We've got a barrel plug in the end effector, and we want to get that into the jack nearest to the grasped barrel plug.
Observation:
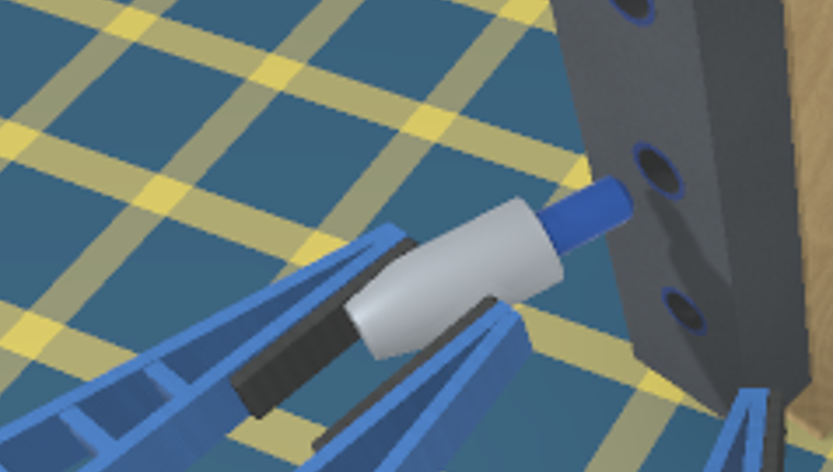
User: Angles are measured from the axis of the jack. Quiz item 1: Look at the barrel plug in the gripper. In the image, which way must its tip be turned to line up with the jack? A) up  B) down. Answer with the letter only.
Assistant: A

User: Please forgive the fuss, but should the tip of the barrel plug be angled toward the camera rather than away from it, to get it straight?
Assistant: No

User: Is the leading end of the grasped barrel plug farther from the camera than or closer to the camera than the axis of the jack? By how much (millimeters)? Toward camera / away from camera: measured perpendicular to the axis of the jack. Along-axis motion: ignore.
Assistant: Farther, 3.8 mm
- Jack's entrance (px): (658, 171)
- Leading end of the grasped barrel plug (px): (625, 193)
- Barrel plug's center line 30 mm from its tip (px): (382, 321)
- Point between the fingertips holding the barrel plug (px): (461, 285)
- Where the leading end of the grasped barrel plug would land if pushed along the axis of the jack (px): (645, 177)
